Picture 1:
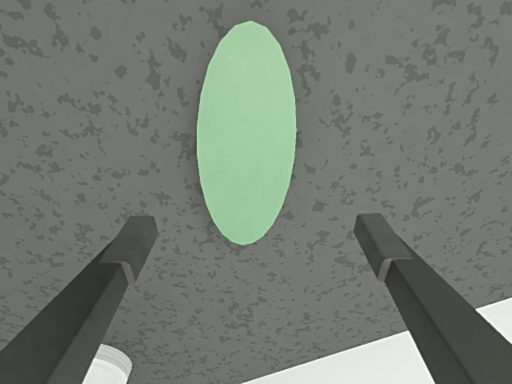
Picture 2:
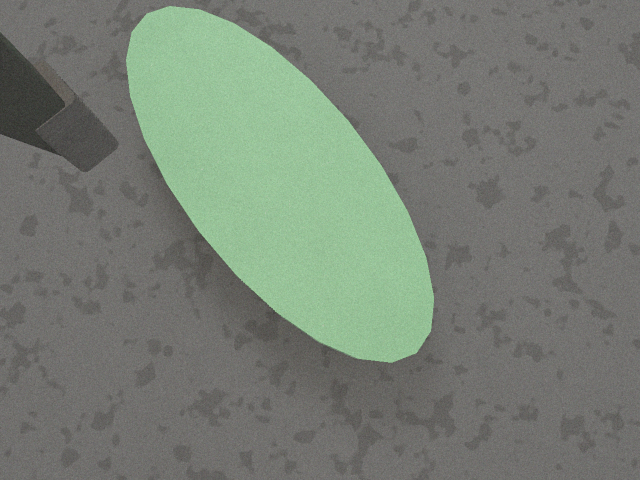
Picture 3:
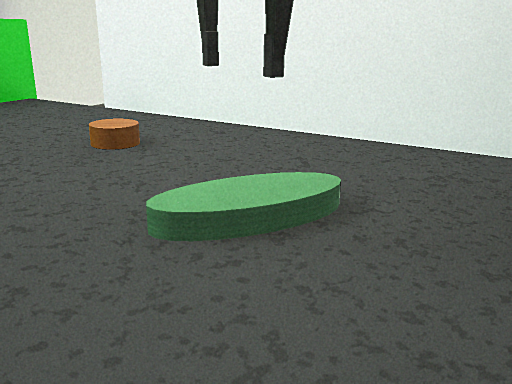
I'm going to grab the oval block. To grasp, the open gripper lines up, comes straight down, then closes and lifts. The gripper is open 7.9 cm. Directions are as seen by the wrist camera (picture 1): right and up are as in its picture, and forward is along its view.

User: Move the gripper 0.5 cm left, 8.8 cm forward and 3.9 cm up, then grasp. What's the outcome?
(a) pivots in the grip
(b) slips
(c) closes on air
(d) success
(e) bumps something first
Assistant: d

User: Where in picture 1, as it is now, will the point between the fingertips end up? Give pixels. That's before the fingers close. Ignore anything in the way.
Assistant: [248, 156]
